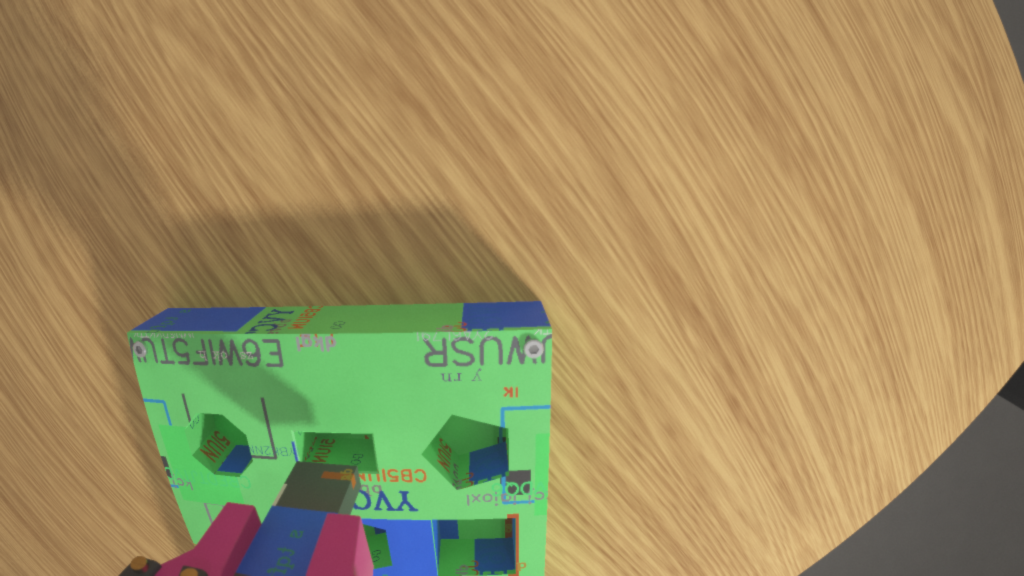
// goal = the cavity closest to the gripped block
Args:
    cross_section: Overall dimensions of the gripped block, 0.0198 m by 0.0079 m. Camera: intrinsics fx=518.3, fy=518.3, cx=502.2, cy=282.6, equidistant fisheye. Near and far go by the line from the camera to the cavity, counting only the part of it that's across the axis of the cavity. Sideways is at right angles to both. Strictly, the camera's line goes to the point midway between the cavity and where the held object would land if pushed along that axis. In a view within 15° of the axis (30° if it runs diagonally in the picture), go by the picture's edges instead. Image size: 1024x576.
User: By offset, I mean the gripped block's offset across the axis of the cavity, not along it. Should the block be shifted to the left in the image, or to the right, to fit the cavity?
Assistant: It should be shifted to the left.
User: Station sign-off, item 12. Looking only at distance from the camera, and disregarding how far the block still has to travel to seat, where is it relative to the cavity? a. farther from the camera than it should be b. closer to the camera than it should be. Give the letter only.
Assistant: b
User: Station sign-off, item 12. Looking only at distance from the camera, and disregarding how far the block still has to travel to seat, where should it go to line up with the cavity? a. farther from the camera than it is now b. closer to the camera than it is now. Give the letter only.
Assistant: a
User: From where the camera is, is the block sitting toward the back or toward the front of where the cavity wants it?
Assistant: front
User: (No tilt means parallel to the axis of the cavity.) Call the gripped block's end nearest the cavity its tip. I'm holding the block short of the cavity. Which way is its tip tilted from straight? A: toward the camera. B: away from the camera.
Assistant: A
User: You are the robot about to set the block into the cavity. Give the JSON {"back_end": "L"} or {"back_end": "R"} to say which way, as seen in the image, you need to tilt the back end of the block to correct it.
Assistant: {"back_end": "R"}
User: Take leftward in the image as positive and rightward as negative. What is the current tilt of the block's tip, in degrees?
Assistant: -2°
